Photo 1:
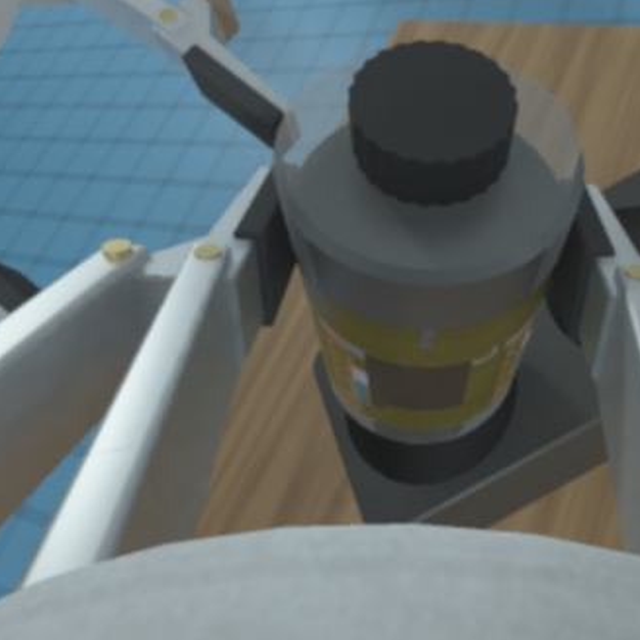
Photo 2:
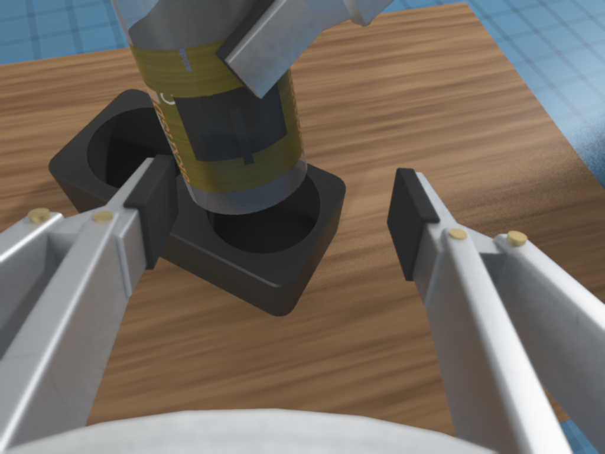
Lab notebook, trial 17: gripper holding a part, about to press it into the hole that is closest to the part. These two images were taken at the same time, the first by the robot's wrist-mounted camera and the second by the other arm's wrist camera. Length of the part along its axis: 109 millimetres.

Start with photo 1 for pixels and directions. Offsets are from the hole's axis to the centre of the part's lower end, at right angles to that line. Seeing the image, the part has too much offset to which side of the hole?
The right
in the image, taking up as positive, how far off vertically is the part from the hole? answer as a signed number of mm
+5.0 mm
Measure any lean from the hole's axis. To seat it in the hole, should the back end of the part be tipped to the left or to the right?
left
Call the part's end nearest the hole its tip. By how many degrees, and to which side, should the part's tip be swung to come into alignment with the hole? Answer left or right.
20 degrees, right
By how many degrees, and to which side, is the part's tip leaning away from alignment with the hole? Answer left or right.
20 degrees, left
